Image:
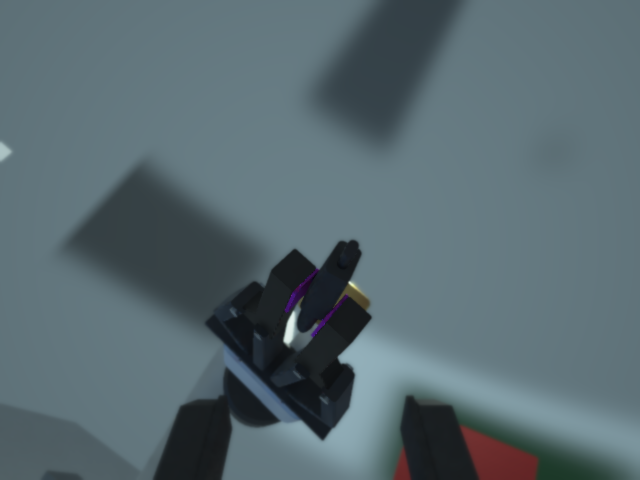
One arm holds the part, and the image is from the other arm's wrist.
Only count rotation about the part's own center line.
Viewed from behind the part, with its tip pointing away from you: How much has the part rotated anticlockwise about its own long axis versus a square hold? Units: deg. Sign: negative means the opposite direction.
-16
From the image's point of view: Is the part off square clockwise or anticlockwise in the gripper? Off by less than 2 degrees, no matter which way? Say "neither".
anticlockwise
